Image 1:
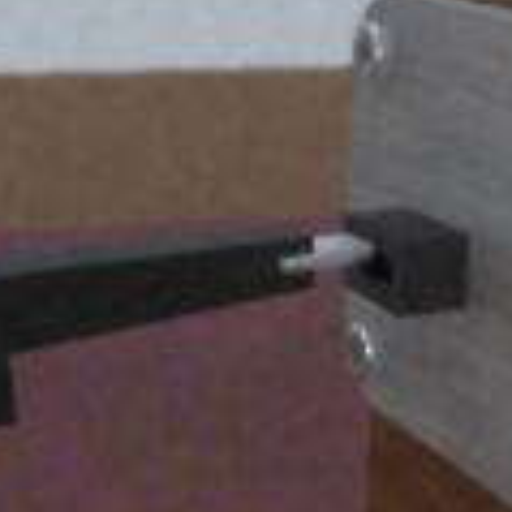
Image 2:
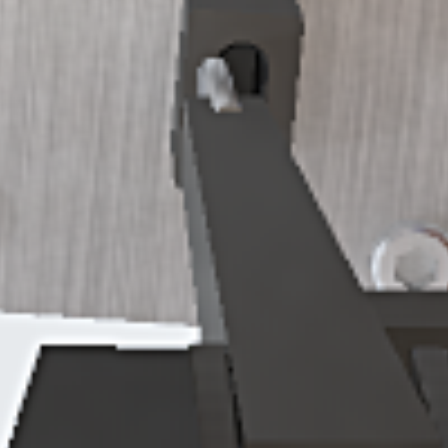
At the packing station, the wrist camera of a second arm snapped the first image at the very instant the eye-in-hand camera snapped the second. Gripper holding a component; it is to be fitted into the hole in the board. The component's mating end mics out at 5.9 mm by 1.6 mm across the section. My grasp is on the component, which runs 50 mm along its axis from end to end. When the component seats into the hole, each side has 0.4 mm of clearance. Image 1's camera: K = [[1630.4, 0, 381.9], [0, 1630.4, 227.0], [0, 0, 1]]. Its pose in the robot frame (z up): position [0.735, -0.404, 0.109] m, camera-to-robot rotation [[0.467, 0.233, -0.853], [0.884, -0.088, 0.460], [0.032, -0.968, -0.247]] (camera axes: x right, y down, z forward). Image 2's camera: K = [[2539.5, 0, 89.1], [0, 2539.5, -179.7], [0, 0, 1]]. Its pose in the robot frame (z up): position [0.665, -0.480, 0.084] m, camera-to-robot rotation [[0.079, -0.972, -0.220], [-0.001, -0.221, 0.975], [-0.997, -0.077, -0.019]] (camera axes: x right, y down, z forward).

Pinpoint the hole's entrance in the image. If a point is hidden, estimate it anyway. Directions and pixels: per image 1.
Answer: (370, 263)

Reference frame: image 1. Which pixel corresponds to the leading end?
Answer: (358, 247)

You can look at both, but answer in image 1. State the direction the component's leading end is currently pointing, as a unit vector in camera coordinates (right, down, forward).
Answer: [0.89, -0.14, 0.44]

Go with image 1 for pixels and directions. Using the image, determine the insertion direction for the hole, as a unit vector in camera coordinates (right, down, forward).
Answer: [0.88, -0.09, 0.46]

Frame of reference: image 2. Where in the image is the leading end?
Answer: (211, 104)

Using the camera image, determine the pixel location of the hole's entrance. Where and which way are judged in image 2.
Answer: (238, 102)

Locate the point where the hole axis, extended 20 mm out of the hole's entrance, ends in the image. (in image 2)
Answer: (261, 234)

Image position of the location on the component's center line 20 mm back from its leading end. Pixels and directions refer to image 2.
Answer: (251, 240)

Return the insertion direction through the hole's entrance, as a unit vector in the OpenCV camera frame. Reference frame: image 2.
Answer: [0.00, -0.22, 0.98]

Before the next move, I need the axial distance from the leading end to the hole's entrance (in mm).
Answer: 1

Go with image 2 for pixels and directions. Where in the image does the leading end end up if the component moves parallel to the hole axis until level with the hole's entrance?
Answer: (210, 97)

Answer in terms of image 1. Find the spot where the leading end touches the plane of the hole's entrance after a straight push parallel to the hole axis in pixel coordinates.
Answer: (372, 245)

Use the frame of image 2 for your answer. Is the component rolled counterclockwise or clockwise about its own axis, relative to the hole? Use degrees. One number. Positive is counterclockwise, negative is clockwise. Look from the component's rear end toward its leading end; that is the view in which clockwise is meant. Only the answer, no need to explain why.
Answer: 3

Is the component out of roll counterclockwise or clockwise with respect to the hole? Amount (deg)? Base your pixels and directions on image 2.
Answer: 3 deg counterclockwise

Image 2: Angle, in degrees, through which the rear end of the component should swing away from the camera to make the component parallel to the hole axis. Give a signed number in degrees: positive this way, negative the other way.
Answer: -1

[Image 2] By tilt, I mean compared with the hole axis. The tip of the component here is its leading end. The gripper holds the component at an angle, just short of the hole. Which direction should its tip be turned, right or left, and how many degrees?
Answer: Right, 3 degrees

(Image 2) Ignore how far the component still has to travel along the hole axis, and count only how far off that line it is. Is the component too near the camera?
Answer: Yes

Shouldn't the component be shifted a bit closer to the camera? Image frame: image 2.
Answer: No

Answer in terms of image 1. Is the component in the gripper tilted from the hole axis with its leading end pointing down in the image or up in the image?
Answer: Up

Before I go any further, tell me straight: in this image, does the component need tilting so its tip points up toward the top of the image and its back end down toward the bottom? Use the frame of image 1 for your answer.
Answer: No
